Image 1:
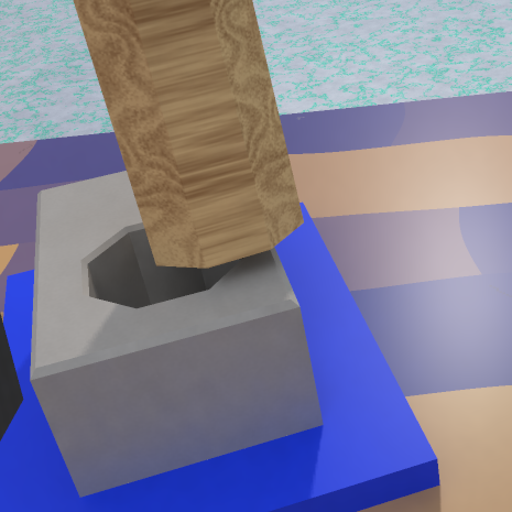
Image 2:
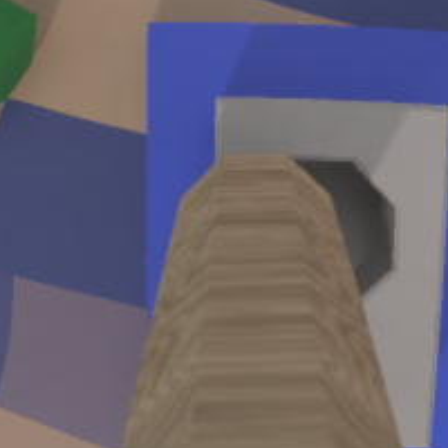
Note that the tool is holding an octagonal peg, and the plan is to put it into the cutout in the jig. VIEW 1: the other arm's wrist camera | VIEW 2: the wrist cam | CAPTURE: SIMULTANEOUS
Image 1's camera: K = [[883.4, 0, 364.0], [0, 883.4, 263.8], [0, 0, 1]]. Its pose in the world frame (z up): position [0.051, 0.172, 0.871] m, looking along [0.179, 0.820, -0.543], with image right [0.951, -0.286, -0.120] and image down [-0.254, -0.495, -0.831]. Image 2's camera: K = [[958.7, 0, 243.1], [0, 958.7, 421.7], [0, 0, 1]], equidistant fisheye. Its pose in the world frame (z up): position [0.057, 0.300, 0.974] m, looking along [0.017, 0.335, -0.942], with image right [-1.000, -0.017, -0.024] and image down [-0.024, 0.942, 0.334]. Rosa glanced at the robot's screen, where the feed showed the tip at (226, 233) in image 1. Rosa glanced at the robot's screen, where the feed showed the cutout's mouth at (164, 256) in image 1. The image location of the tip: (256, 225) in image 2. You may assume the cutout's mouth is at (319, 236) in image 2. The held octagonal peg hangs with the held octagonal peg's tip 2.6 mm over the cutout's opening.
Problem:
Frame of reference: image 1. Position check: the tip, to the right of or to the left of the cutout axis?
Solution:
Right

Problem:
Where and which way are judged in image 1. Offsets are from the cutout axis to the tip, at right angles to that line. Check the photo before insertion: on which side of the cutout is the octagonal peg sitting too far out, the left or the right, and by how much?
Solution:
The right, 12.8 mm

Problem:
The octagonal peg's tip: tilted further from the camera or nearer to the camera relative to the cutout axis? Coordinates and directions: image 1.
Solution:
Nearer

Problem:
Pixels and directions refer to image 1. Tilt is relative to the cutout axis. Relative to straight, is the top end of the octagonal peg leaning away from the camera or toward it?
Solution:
It leans 9 degrees away from the camera.
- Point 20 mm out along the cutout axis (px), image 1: (138, 166)
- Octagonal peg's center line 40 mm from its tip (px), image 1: (171, 31)
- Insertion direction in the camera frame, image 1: [0.12, 0.83, 0.54]
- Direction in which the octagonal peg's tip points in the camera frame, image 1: [0.18, 0.89, 0.41]
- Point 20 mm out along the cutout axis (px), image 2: (325, 252)
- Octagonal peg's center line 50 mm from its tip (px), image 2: (258, 324)
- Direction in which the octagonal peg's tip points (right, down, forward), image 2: [0.01, -0.48, 0.88]
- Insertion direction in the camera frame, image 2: [0.02, -0.33, 0.94]
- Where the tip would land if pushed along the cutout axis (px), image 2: (256, 224)
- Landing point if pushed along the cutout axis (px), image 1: (229, 244)
